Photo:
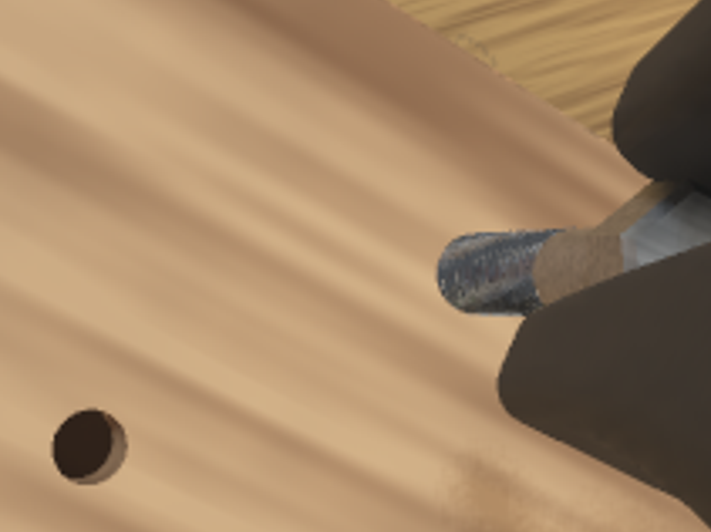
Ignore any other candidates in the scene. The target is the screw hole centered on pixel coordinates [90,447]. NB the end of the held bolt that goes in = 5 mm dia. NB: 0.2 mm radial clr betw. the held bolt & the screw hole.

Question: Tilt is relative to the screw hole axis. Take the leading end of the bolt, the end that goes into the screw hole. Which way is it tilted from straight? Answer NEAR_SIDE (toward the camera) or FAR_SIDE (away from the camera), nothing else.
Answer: FAR_SIDE

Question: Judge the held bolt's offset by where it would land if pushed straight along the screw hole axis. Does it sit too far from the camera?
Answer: Yes.

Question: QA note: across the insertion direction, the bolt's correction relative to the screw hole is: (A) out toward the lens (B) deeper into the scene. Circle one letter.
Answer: A

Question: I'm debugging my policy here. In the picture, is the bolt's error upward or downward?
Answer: Upward

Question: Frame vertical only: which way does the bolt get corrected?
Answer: Toward the bottom
